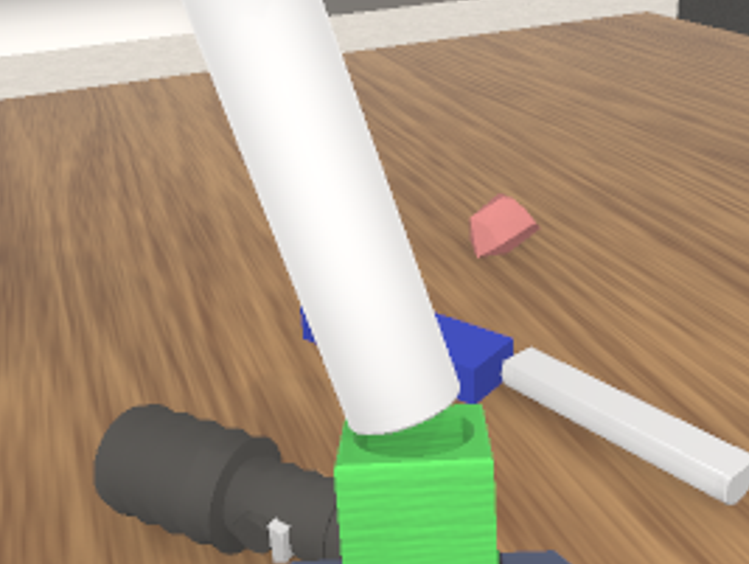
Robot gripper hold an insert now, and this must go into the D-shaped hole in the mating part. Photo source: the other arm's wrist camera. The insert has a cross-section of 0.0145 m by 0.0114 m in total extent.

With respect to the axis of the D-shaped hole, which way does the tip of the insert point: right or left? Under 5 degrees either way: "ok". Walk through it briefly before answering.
Tip at [405, 407]
30 mm back along its center line: [318, 176]
If it were straight, that would be at [388, 161]
The difference has a component of 71.4 px left
At about 8.7 px/mm, that's 71.4 / 8.7 = 8.2 mm
Its rear end leans asin(8.2 / 30) = 16° that way, so its tip points right
=> Right

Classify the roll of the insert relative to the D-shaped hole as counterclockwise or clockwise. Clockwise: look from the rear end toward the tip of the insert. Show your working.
Across its tip, its midline runs from [353, 433] to [454, 382]
Matched to the D-shaped hole, that would run from [350, 425] to [460, 389]
So it's rolled about 25° counterclockwise
=> Counterclockwise

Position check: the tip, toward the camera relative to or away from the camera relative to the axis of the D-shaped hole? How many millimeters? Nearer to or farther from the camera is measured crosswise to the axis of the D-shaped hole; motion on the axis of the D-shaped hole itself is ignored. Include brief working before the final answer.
Tip at [405, 407], D-shaped hole at [413, 432]
Gap along the axis ≈ 2.4 mm
Pushed straight in, it lands at [406, 425]
Its miss has a component of 7.3 px away from the camera
Scale that way ≈ 3.13 px/mm
Offset = 7.3 / 3.13 = 2.3 mm
=> Away, 2.3 mm

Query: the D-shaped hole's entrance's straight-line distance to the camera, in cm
10.8 cm
